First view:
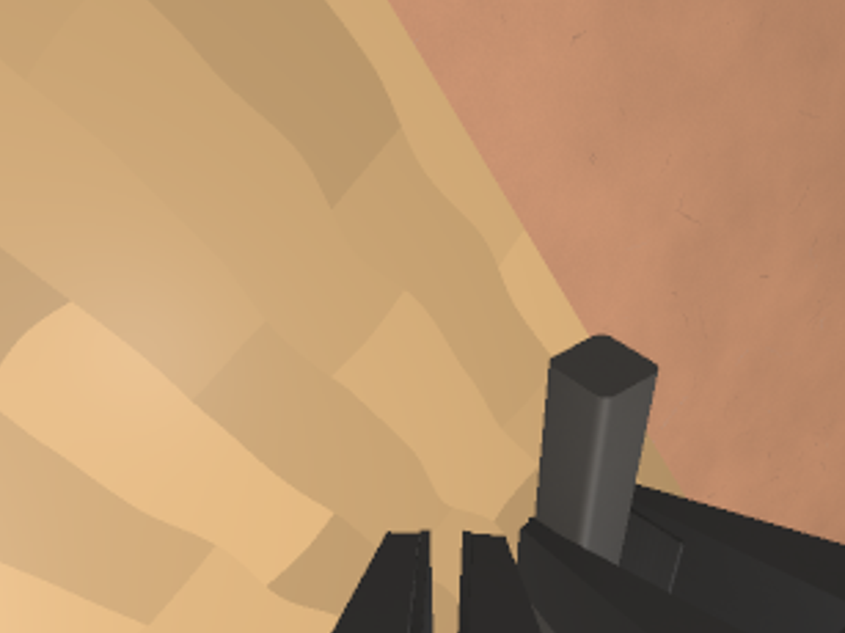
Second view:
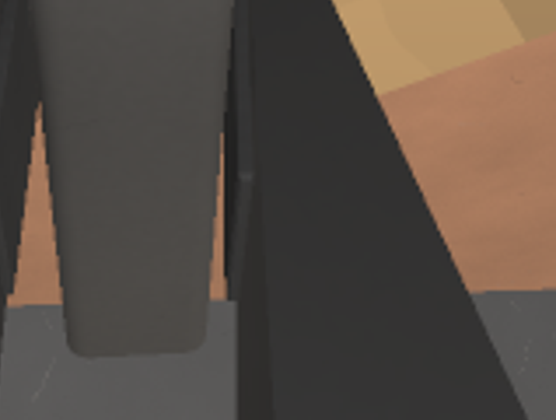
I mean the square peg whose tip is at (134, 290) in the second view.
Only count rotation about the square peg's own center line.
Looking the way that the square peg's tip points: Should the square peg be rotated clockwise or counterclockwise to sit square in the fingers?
clockwise
